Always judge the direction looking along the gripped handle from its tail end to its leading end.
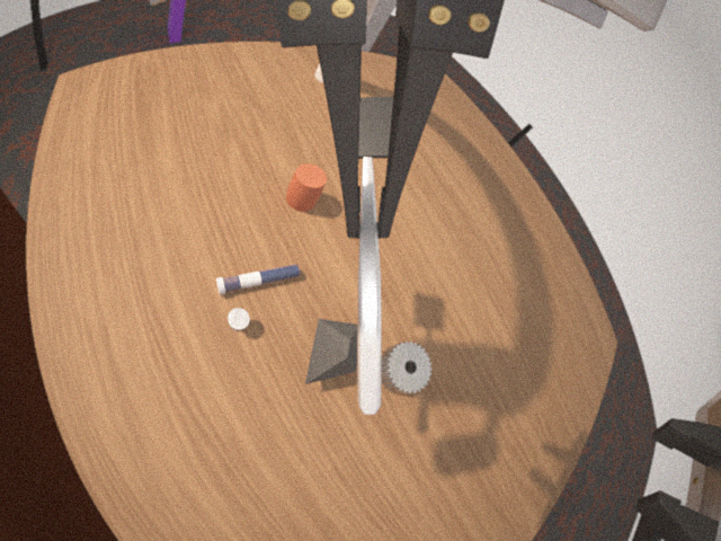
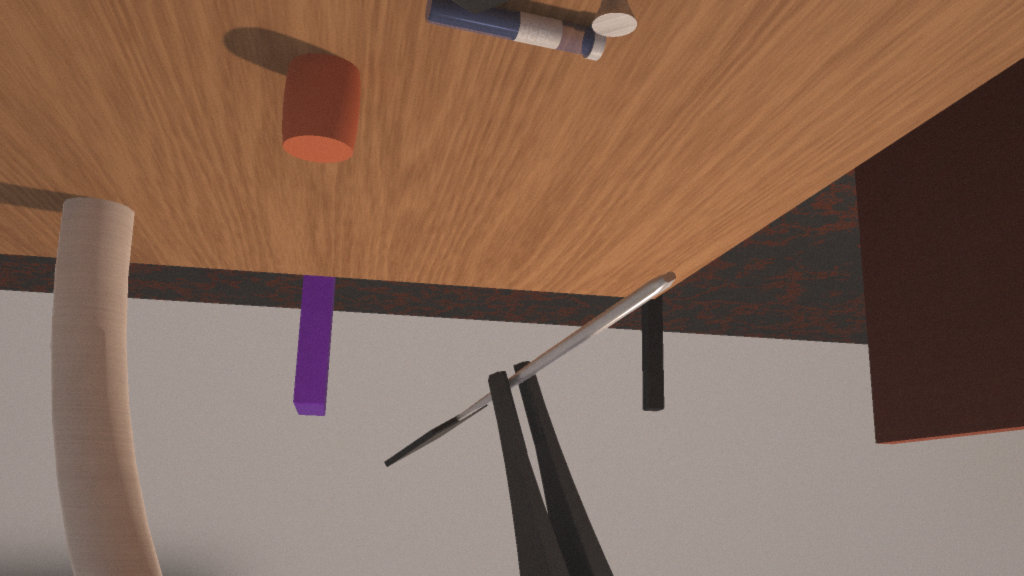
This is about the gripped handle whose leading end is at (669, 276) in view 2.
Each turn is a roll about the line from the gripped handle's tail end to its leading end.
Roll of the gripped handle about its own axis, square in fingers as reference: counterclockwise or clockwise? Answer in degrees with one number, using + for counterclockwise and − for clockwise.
-4
